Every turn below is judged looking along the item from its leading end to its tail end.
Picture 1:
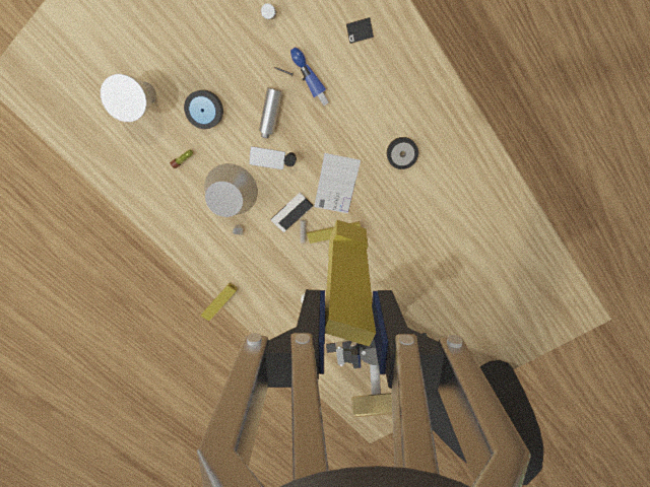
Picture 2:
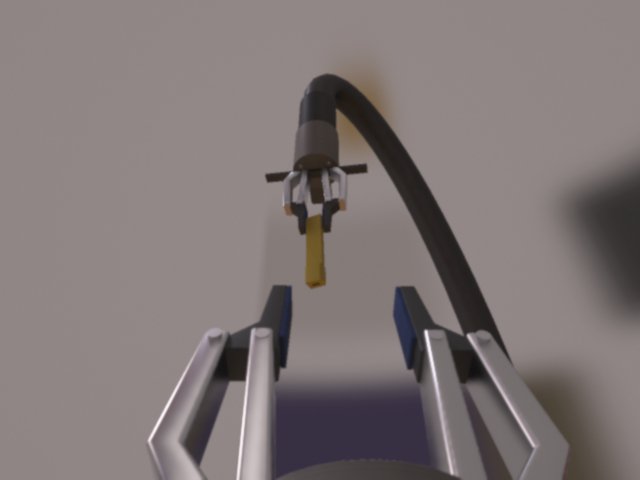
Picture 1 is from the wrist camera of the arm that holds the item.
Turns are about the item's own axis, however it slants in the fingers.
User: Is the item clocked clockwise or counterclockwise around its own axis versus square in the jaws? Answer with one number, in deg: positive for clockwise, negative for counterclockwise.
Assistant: -18
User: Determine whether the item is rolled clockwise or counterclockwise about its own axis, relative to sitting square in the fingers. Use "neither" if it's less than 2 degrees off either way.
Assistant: counterclockwise
